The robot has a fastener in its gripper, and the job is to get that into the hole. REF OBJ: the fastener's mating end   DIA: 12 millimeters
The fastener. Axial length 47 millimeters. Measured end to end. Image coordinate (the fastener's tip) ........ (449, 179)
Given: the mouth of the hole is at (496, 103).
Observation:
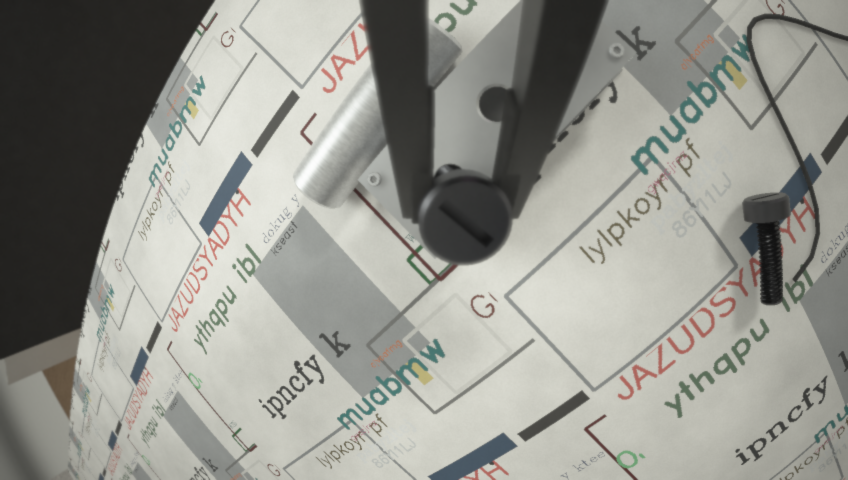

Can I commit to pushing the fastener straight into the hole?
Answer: Not yet. Tilt the fastener's back end 17.8° to the left and 11.2° toward the top of the picture, pivoting on its lower end. Move the fastener 15.3 mm to the right and 27.8 mm toward the top of the picture. Then push it straight in.
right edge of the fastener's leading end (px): (466, 178)
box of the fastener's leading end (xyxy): [433, 163, 466, 195]
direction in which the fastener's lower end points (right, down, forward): [-0.02, -0.37, 0.93]
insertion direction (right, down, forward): [0.29, -0.17, 0.94]
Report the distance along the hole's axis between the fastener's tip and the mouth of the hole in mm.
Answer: Hard to tell from nearly end-on: about 0 to 13 mm. A side view would help.
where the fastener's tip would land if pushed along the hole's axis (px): (455, 179)
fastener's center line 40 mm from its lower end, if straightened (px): (413, 183)
